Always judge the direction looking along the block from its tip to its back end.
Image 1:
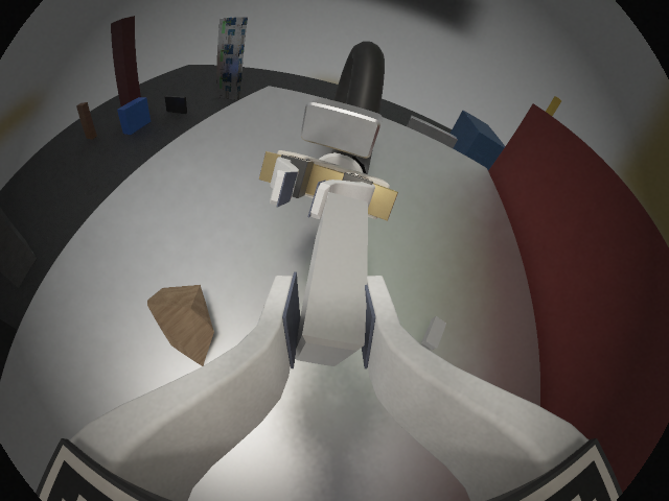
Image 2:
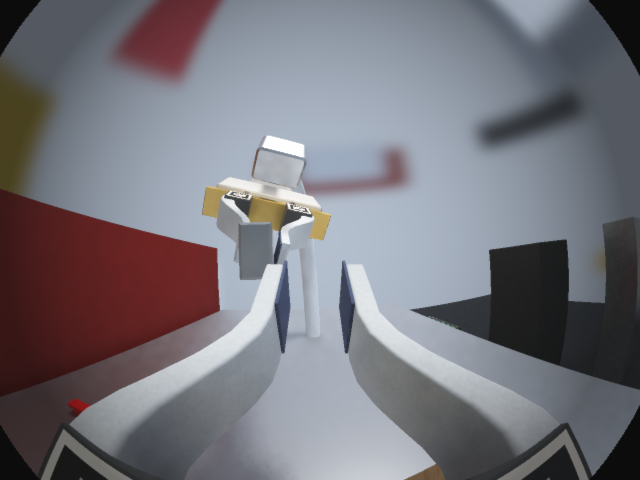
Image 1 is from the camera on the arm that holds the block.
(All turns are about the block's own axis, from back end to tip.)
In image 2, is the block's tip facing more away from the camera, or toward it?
toward

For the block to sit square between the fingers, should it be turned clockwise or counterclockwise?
clockwise

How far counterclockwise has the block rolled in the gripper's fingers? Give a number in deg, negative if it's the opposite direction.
13
